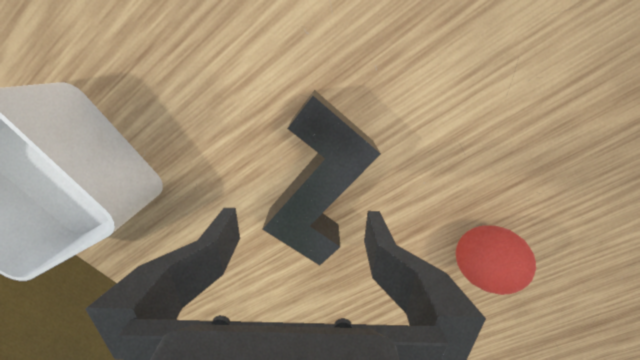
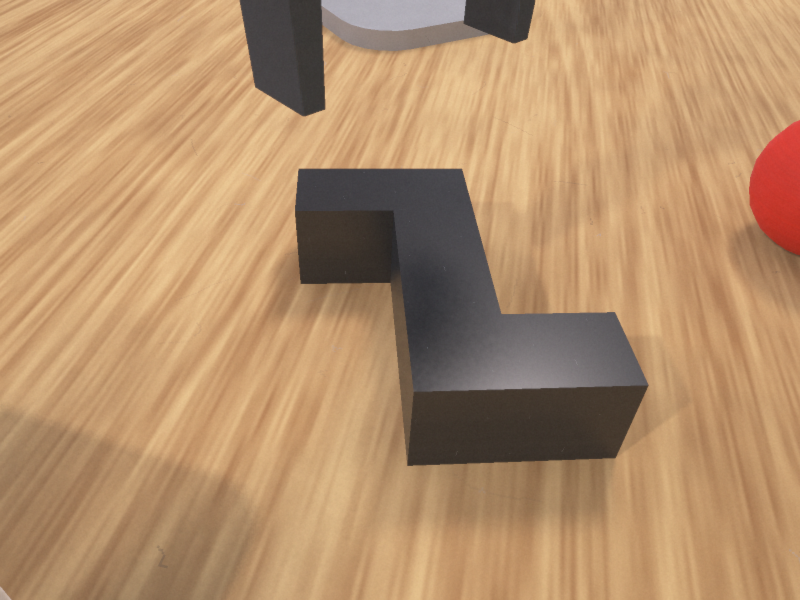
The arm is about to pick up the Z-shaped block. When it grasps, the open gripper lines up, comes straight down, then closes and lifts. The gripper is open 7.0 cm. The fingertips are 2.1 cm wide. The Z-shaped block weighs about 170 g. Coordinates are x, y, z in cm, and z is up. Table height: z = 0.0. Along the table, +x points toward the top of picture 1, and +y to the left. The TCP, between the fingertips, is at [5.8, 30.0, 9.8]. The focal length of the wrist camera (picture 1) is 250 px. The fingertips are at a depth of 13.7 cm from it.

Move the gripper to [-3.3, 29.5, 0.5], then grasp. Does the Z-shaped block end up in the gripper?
No.

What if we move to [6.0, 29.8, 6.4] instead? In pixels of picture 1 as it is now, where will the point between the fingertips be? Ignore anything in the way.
[307, 192]

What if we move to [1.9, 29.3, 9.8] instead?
[315, 276]
